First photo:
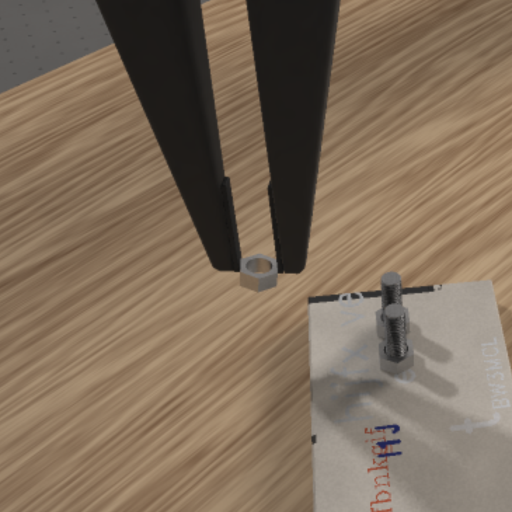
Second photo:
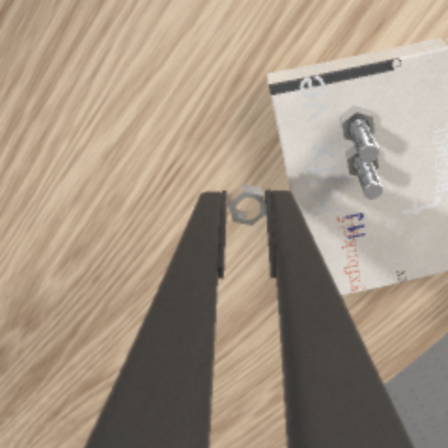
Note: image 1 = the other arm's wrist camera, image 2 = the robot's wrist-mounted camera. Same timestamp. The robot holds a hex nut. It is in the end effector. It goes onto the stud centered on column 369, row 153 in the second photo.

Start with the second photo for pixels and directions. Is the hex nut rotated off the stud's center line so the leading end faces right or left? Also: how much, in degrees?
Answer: left, 9°

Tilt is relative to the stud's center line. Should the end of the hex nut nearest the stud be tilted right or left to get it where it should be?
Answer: right

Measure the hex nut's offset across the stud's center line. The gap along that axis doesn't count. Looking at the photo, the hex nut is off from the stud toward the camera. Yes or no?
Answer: No

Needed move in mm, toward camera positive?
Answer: 2.3 mm
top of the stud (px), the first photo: x=391, y=278
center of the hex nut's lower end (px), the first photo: x=258, y=280
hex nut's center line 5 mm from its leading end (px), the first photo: x=259, y=266
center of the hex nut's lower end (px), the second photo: x=245, y=199
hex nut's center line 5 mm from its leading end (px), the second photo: x=248, y=208
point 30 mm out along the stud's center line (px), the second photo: x=394, y=217
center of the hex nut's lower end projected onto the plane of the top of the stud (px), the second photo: x=245, y=186
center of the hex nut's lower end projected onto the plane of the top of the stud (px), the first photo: x=260, y=297

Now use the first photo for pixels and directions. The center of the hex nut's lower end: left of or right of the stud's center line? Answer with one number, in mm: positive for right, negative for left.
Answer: -35.9
